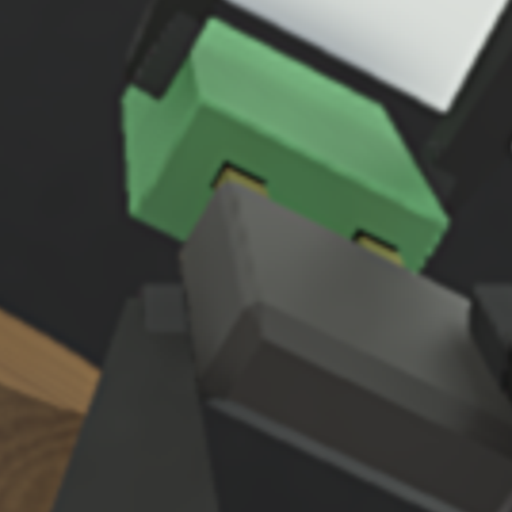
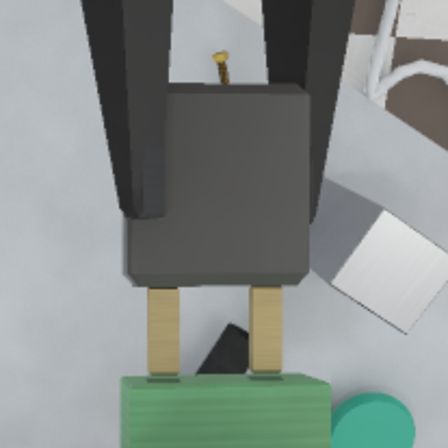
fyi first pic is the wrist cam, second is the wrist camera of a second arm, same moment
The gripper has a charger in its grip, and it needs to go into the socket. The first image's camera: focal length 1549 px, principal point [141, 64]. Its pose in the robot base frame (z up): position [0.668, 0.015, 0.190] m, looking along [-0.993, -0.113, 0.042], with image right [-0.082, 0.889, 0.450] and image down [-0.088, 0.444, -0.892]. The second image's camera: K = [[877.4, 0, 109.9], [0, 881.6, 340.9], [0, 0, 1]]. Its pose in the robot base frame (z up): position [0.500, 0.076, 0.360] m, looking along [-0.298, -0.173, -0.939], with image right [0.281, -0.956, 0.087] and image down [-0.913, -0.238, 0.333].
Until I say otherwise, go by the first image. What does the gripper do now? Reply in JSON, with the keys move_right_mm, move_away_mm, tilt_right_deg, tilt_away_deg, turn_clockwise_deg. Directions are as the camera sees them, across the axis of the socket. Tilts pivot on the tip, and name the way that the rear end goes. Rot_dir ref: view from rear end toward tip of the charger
{"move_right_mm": 0.1, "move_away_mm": -0.1, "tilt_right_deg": 0, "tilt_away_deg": 0, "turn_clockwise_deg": 0}

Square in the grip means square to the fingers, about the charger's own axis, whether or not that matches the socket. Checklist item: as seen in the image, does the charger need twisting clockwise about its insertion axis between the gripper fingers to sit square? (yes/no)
No

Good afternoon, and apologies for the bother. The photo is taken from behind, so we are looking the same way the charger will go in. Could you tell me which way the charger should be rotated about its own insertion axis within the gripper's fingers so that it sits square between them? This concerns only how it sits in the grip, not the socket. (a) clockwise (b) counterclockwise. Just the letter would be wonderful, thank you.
b

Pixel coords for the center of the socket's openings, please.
[305, 217]

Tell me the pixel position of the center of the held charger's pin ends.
[305, 221]

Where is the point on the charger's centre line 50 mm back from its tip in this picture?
[364, 390]

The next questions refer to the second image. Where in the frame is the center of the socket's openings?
[214, 379]

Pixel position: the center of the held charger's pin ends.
[214, 373]

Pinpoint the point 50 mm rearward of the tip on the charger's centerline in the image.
[213, 133]

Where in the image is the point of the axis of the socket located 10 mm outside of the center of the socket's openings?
[214, 332]

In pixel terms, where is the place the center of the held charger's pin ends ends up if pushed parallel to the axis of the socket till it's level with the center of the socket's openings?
[214, 379]

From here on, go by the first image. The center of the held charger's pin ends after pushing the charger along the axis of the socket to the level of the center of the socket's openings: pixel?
[304, 218]
